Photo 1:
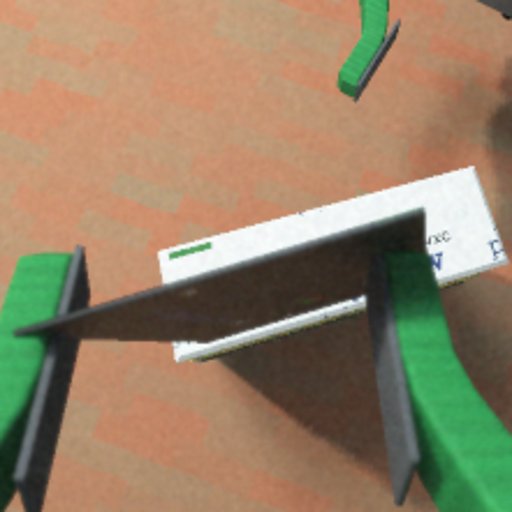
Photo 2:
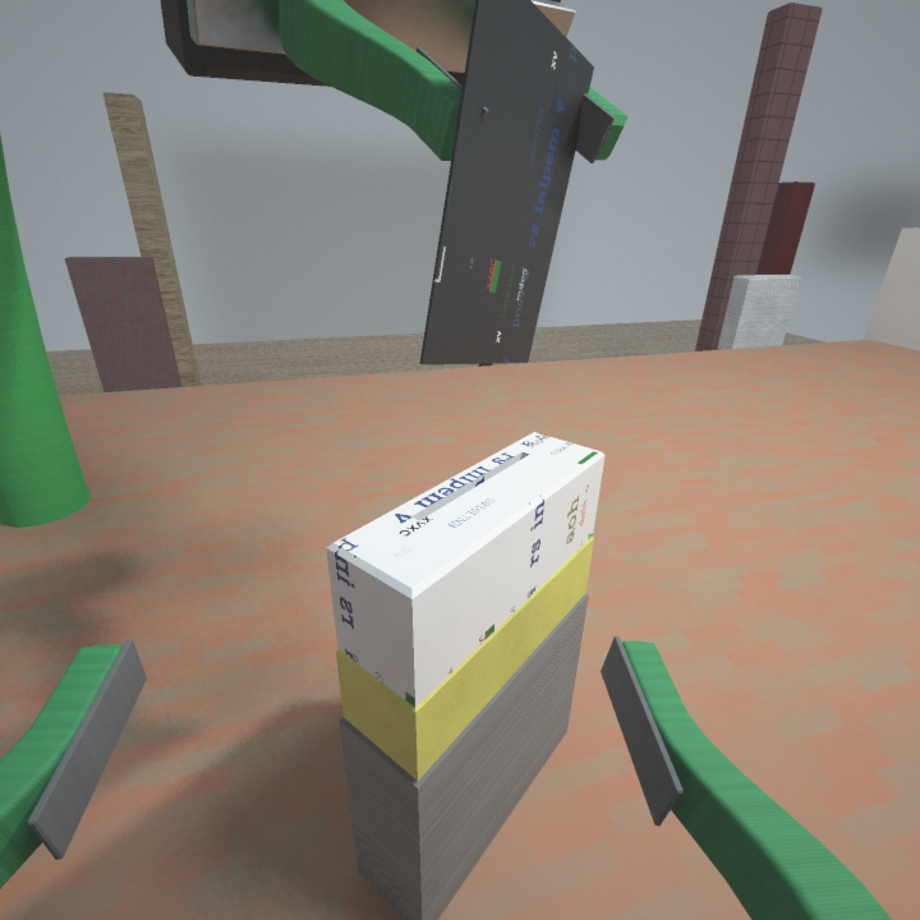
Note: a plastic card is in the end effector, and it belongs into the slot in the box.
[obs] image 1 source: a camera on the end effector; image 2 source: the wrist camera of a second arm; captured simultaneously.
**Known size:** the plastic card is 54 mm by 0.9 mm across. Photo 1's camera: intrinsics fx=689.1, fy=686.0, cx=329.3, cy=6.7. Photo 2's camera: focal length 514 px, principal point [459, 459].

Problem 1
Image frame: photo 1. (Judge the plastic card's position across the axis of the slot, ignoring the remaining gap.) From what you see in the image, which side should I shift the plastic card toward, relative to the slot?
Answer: The right
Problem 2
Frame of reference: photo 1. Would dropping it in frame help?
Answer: No
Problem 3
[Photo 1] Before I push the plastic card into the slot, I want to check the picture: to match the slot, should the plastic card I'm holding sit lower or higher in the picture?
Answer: higher
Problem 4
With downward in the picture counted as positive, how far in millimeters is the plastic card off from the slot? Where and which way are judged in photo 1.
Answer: +9.3 mm
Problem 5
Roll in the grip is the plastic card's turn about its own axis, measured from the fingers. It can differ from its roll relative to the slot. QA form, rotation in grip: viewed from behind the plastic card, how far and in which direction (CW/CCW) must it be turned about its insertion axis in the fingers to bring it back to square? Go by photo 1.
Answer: 14° CW
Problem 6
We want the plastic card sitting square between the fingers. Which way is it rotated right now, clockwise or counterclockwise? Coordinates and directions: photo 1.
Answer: Right now it's rotated counterclockwise, by 14°.
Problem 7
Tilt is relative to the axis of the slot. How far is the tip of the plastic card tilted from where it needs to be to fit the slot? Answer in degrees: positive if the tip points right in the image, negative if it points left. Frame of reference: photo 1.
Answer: +11°
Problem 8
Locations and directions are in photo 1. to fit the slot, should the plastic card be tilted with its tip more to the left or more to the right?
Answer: left
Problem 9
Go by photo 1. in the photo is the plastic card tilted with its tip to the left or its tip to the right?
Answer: right
